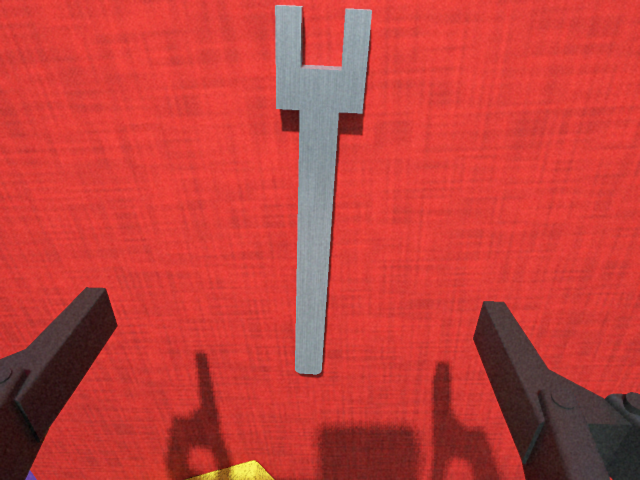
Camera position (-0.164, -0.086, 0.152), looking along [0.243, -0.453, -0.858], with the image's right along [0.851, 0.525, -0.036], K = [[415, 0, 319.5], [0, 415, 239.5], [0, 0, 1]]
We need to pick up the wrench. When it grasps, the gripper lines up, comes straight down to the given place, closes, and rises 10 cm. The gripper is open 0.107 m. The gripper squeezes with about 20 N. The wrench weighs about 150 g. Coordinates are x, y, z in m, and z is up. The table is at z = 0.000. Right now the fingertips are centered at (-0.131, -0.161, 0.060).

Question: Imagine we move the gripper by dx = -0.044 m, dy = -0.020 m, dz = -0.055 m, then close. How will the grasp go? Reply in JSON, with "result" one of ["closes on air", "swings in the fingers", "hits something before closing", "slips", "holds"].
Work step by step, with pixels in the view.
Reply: Open fingertips: (53, 204) and (318, 212)
Their height above the table: 0.005 m
Way in: a finger hits the wrench at (333, 198).
Answer: {"result": "hits something before closing"}
